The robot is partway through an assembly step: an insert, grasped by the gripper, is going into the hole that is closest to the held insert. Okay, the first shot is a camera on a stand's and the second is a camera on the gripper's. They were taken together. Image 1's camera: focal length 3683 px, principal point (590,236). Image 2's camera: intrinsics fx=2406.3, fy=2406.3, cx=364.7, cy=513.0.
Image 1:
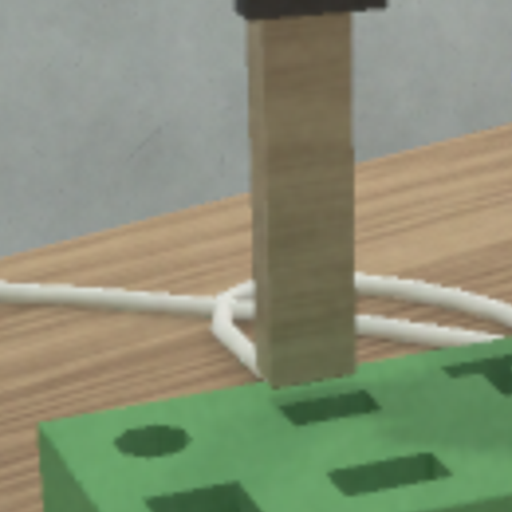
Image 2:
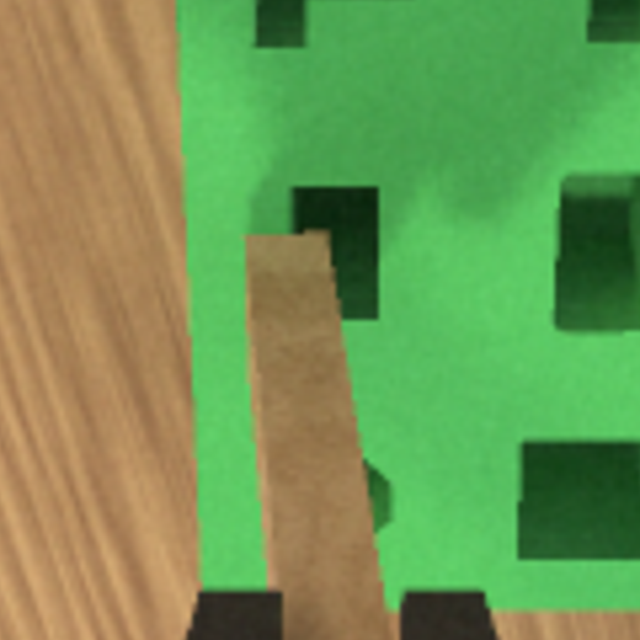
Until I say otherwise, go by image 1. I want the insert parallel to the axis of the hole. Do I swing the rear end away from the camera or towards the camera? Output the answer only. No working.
away
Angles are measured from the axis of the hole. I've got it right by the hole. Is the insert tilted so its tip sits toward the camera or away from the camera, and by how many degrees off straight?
Tip away from the camera, 4°
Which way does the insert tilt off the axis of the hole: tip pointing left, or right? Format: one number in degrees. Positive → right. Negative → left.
-1
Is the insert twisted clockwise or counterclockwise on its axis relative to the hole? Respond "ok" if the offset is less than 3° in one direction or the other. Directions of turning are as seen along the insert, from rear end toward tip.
ok
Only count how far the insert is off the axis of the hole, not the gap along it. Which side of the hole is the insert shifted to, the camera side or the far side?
The far side, 4 mm.
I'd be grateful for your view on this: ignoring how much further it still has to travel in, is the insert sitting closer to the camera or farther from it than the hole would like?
farther
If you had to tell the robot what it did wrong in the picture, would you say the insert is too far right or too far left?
I'd say it's too far left.
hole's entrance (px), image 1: (330,408)
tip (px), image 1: (306,373)
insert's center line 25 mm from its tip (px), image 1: (302,221)
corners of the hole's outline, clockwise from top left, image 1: (277,406), (365,389), (383,410), (294,426)
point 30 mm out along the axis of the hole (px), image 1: (321,219)
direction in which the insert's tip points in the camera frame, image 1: [-0.02, 0.90, 0.43]
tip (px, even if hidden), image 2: (286,295)
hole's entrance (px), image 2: (335,255)
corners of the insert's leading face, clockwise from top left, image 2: (250,238), (319,235), (320,351), (253,354)
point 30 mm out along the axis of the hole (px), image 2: (336,425)
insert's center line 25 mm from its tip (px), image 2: (303,440)
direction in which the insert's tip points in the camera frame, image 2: [-0.09, -0.55, 0.83]
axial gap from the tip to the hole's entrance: 4 mm
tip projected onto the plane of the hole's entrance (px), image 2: (286,274)
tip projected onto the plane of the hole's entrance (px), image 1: (307,398)
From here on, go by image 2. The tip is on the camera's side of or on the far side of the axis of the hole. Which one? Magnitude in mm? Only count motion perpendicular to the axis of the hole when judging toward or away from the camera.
2 mm to the far side
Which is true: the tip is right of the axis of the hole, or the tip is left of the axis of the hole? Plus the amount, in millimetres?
5 mm left
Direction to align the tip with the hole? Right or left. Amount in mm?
5 mm right
